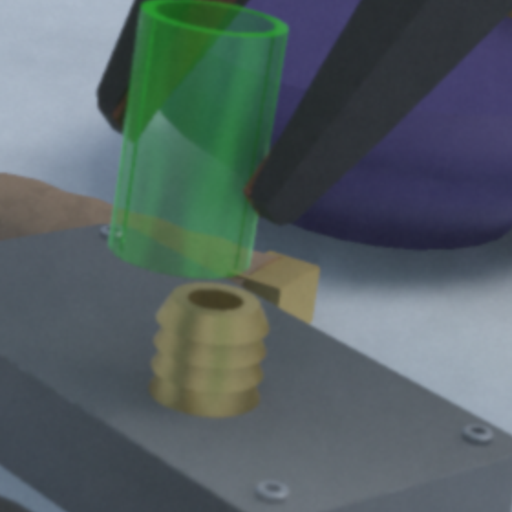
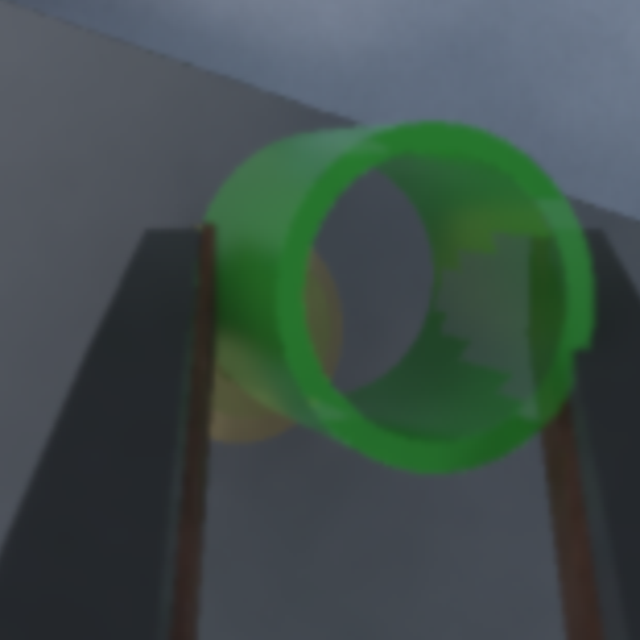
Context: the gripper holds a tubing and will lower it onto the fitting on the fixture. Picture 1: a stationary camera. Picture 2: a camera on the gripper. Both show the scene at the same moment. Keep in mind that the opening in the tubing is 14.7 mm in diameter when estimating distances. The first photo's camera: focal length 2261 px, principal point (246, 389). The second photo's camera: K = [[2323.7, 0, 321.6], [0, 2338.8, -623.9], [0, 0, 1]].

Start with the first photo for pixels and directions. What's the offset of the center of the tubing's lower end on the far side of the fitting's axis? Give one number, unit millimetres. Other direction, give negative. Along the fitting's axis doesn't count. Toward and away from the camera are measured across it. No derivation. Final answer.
-0.7
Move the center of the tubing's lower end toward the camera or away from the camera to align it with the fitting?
away
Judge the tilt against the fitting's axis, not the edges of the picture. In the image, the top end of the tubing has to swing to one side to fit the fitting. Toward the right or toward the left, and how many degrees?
Toward the left, 2°
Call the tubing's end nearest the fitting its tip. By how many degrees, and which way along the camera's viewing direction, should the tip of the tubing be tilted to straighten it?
3° away from the camera
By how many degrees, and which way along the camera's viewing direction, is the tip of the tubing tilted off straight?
3° toward the camera
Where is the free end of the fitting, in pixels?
(215, 299)
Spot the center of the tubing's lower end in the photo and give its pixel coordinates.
(178, 255)
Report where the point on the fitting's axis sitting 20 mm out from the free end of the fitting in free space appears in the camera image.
(234, 147)
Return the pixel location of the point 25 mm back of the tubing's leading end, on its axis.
(208, 57)
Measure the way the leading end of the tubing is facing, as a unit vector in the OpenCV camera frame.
[-0.15, 0.92, 0.35]
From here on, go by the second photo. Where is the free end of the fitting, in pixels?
(249, 327)
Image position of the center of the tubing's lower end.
(324, 272)
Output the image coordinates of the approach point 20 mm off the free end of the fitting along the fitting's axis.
(308, 324)
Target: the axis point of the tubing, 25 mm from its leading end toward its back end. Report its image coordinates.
(415, 289)
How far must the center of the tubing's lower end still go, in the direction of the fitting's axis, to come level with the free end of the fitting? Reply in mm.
5.5 mm
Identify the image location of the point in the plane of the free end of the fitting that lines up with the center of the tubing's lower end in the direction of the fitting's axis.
(308, 275)
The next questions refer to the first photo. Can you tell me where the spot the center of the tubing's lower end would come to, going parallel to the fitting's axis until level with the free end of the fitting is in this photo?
(174, 296)
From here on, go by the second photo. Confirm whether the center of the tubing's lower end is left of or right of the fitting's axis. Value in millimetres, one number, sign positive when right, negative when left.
4.1
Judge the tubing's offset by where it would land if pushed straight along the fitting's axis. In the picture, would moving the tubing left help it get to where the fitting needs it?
Yes
